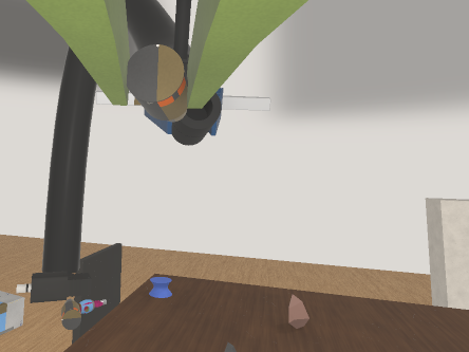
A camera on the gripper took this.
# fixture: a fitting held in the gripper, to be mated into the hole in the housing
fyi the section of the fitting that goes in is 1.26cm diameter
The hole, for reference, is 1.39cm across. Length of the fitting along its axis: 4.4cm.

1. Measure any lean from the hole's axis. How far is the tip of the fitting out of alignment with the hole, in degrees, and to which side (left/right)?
11 degrees, right
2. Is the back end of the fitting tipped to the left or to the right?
left
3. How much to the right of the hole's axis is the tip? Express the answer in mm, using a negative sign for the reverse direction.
-10.5
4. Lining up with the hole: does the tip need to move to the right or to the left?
right
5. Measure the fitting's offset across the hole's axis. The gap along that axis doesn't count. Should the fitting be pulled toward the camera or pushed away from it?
pushed
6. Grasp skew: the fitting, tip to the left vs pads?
no
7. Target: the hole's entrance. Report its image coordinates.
(198, 106)
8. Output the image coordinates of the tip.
(173, 108)
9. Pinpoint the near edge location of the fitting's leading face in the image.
(169, 121)
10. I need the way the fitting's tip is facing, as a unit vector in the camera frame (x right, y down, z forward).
[0.18, 0.21, 0.96]
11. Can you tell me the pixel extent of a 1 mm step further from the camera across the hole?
2.0
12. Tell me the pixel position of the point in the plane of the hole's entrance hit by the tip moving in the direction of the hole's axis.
(172, 112)
